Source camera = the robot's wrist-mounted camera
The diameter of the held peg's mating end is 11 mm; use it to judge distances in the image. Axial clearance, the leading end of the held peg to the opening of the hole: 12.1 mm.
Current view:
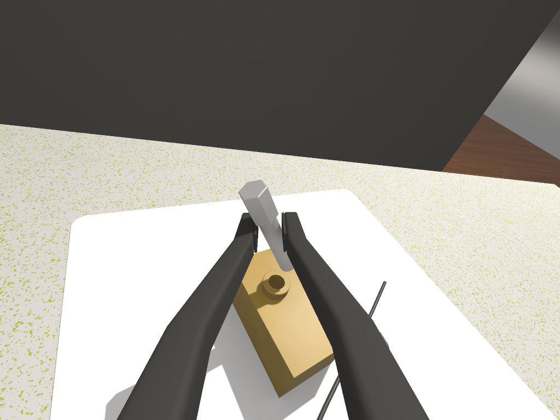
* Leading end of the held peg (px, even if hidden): (288, 265)
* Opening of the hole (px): (276, 281)
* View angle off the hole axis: 36.3°
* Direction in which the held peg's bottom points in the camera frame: [0.28, 0.68, 0.68]
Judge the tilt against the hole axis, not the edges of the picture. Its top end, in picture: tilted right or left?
left
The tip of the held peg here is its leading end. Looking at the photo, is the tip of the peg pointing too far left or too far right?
It's pointing too far right.
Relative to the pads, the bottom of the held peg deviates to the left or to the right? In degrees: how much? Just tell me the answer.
Right, 17.0°
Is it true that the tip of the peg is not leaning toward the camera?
Yes
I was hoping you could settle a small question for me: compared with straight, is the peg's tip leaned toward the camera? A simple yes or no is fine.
No
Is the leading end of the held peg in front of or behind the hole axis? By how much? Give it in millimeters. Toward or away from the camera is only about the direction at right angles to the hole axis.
Behind, 7 mm
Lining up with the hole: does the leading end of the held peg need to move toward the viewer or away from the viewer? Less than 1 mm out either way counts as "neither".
Toward
